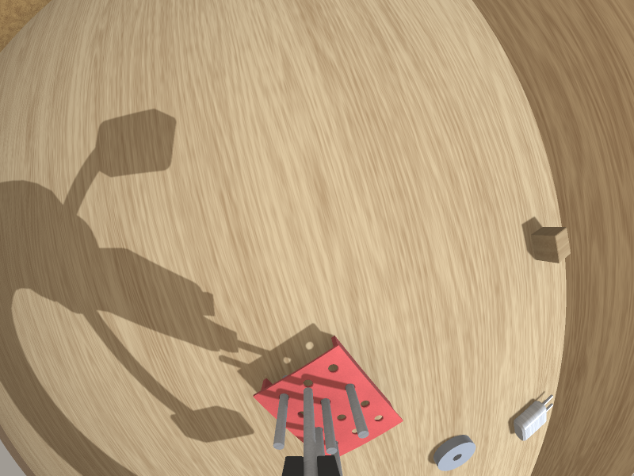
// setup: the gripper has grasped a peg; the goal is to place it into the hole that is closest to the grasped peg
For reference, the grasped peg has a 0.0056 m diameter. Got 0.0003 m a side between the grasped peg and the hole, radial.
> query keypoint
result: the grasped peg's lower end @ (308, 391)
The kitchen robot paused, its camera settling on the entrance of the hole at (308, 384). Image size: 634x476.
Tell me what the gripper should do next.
It's lined up and straight, so guide it straight in.
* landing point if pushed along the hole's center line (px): (307, 383)
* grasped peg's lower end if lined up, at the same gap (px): (308, 391)
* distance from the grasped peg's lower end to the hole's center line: 0.1 mm
